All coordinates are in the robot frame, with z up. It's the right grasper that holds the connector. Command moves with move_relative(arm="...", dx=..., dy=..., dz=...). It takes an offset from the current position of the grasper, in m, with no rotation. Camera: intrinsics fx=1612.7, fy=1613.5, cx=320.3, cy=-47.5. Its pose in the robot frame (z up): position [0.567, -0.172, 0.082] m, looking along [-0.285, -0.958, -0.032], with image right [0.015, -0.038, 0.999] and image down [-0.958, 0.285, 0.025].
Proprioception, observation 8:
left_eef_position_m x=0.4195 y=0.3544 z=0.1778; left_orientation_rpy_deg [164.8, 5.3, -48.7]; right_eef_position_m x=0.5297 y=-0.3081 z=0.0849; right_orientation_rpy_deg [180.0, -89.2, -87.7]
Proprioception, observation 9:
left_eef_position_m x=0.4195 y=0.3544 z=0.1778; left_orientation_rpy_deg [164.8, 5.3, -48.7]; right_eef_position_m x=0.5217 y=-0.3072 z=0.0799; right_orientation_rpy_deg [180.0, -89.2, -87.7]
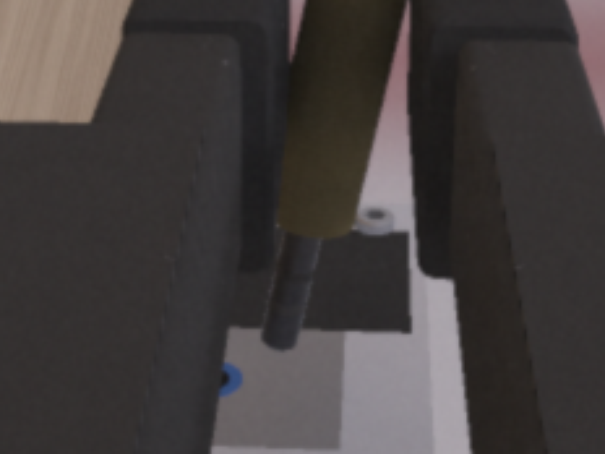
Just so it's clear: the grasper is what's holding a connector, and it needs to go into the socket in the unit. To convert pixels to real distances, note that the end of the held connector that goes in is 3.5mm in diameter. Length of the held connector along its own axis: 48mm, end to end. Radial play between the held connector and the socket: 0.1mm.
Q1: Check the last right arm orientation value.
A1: [180.0, -89.2, -87.7]

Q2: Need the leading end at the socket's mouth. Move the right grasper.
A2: move_relative(arm="right", dx=-0.0048, dy=-0.0015, dz=-0.0065)
